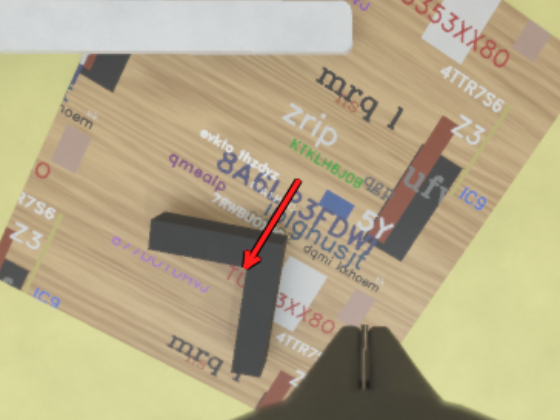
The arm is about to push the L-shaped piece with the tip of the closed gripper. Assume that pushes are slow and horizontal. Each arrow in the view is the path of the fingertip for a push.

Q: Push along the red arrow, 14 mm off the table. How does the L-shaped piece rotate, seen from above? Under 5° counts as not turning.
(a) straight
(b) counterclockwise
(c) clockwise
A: a
